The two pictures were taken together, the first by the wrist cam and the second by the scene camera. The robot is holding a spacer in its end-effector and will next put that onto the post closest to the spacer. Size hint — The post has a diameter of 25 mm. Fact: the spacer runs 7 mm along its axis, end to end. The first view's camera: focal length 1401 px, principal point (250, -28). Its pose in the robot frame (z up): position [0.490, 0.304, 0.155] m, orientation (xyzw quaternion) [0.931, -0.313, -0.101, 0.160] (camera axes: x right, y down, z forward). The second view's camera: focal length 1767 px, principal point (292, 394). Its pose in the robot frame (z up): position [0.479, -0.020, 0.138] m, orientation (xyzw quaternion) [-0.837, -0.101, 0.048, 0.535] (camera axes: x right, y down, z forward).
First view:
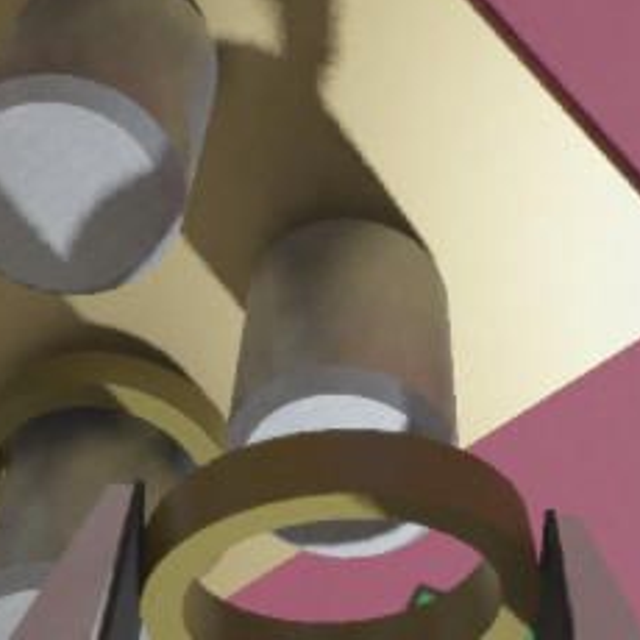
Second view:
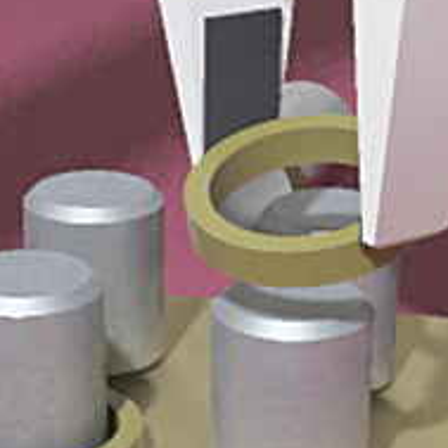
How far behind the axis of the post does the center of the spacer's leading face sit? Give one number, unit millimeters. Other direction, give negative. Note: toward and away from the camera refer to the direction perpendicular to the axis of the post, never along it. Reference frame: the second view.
2.0
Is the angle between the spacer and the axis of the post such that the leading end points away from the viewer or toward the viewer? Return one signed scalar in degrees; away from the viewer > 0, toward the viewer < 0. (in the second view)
15
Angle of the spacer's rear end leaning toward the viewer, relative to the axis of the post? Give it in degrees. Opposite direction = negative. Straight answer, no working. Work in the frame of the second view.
15
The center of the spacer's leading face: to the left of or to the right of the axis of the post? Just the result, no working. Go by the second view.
right
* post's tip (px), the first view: (340, 477)
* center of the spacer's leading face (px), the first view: (336, 542)
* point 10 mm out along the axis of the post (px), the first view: (337, 549)
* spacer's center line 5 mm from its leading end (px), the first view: (340, 592)
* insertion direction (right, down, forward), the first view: [0.09, -0.36, 0.93]
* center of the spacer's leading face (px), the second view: (310, 216)
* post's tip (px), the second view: (293, 296)
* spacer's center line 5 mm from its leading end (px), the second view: (306, 188)
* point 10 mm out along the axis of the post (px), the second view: (295, 234)
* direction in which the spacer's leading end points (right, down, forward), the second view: [0.11, 0.76, 0.64]
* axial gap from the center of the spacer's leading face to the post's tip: 12.2 mm
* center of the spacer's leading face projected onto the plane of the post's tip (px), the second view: (308, 291)
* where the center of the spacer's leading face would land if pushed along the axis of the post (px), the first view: (340, 454)
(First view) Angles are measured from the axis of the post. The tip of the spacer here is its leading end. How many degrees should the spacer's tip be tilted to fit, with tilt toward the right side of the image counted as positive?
7°
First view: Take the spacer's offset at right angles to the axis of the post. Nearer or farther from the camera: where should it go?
farther
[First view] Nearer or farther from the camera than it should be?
nearer
